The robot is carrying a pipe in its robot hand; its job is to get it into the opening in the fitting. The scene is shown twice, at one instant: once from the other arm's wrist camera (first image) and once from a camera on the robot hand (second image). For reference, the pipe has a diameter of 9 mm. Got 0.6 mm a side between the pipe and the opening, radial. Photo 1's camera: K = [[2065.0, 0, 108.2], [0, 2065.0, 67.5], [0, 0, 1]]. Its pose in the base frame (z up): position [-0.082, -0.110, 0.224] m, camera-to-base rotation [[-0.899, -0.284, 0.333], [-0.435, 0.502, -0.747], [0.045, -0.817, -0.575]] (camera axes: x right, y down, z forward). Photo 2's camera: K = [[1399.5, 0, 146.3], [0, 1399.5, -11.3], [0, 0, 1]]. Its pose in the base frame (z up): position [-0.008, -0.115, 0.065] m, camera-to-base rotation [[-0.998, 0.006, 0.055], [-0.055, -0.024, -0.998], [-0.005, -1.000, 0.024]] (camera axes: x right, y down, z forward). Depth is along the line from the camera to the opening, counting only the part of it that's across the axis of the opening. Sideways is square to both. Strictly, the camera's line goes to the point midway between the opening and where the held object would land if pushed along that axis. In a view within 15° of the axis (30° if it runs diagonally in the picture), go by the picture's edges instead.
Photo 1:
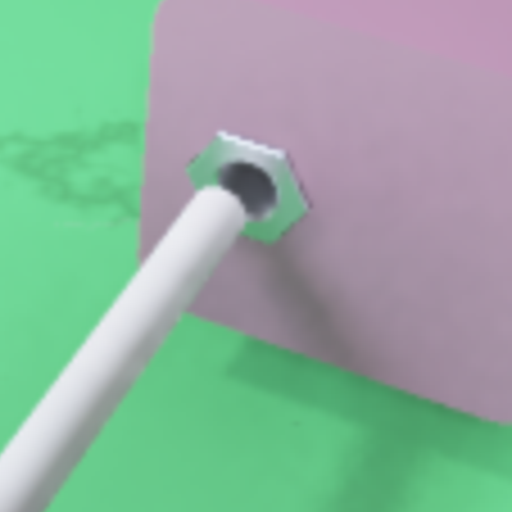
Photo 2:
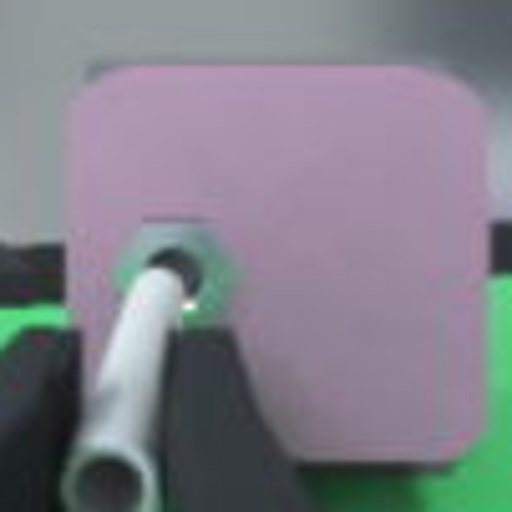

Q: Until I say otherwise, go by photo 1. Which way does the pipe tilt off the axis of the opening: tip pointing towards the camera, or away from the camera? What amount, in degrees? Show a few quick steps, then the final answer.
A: If it were straight, the pipe would be seen about 43° from end-on
It's seen about 41° from end-on
Its rear end leans 43 - 41 = 2° towards the camera, so its tip points away from the camera
Answer: away, 2°
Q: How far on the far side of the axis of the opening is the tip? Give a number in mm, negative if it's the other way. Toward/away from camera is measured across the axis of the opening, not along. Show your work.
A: Tip at x=219, y=211, opening at x=245, y=191
Gap along the axis ≈ 4.1 mm
Pushed straight in, it lands at x=229, y=197
Its miss has a component of 14.6 px away from the camera
Scale that way ≈ 4.7 px/mm
Offset = 14.6 / 4.7 = 3.1 mm
Answer: 3.1
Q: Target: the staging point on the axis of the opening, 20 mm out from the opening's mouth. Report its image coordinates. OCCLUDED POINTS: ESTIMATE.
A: x=194, y=264
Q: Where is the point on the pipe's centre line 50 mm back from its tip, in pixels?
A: x=78, y=406
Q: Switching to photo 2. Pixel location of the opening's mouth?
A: x=174, y=278
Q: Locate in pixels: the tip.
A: x=157, y=296
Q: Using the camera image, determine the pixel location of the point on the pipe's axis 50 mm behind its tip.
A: x=141, y=361
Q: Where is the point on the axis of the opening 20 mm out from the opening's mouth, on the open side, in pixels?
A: x=169, y=301
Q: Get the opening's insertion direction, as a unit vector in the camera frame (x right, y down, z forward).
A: [0.06, 0.02, 1.00]
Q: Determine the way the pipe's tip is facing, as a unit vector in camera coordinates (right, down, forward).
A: [0.05, 0.05, 1.00]
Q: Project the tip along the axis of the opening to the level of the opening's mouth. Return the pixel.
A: x=159, y=291
